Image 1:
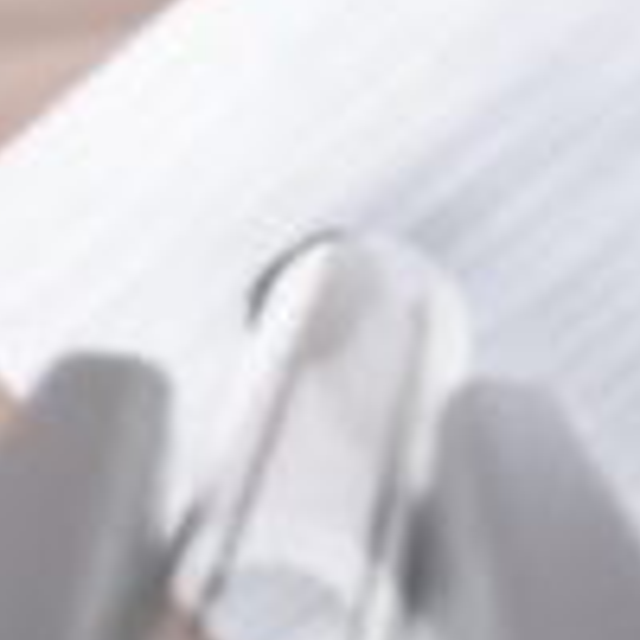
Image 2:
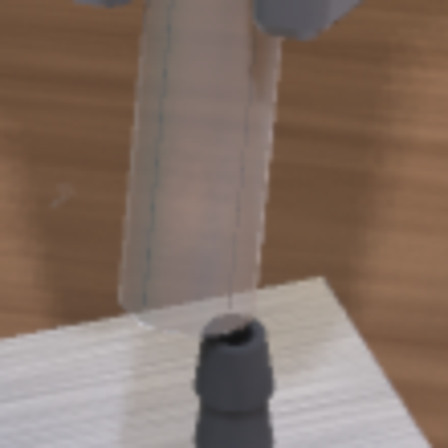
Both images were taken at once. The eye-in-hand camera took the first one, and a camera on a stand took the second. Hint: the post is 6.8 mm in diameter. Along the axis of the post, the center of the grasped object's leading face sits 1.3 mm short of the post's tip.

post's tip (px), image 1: (292, 321)
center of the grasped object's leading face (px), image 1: (367, 330)
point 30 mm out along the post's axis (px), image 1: (218, 393)
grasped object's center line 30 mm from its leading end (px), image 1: (303, 544)
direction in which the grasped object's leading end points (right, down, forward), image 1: [0.11, -0.24, 0.96]
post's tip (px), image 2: (234, 333)
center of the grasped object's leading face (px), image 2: (186, 306)
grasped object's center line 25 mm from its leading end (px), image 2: (212, 29)
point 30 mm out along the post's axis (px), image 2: (235, 31)
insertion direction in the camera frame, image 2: [0.06, 0.89, 0.46]
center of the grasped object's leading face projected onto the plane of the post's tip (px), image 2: (186, 318)
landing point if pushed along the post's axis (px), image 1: (368, 327)
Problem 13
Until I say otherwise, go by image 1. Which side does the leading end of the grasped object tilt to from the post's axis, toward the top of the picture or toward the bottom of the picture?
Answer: up
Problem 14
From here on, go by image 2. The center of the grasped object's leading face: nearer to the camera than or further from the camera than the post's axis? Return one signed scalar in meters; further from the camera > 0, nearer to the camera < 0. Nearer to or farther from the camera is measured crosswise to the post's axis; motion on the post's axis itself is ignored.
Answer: +0.0018
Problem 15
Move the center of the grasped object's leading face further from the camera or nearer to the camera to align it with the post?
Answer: nearer
